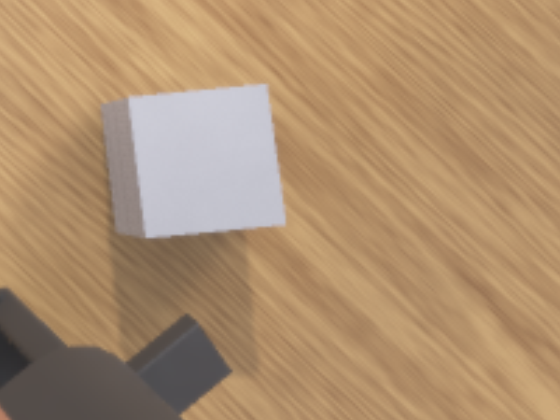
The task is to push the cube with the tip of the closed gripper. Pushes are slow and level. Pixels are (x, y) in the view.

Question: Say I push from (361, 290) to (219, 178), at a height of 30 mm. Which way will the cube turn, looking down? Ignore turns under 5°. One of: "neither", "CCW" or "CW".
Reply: neither
